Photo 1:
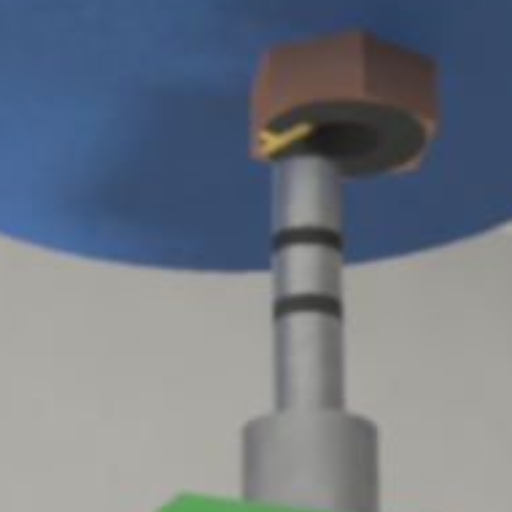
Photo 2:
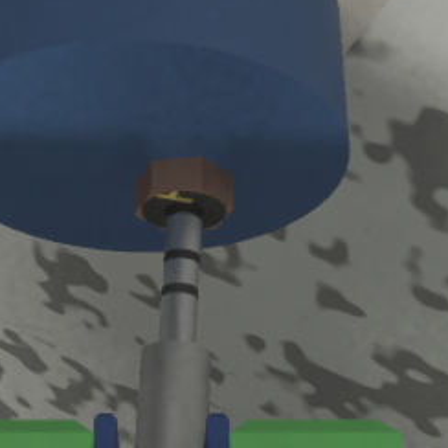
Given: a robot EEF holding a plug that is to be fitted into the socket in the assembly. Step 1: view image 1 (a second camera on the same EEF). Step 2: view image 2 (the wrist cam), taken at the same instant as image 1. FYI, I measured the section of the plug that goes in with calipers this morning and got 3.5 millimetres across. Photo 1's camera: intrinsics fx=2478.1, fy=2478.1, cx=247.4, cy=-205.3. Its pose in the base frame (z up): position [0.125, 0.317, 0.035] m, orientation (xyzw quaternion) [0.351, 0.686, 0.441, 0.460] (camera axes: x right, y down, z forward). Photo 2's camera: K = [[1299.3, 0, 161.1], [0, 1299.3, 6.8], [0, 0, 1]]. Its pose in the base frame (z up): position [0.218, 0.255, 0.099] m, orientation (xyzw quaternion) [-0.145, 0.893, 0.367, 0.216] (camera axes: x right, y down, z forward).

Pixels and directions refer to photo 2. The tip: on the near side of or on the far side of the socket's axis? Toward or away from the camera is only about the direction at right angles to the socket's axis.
Near side
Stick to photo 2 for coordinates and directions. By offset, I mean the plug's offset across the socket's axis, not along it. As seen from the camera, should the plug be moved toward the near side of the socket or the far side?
far
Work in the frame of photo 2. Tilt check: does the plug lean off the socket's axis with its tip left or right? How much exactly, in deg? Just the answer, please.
Right, 2.4°
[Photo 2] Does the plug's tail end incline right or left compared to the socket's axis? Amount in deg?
Left, 2.4°
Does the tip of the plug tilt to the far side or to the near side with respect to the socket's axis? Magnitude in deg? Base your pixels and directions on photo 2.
Near side, 0.9°
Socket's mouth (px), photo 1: [343, 139]
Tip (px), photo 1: [305, 162]
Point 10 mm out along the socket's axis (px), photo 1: [347, 321]
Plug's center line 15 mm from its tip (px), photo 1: [310, 452]
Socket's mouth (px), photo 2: [183, 211]
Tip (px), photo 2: [184, 217]
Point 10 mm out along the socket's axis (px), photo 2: [182, 304]
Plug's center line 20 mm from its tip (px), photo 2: [172, 417]
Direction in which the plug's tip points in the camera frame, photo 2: [0.06, -0.82, 0.58]
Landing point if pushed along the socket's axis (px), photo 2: [184, 201]
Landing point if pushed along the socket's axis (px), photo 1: [305, 132]
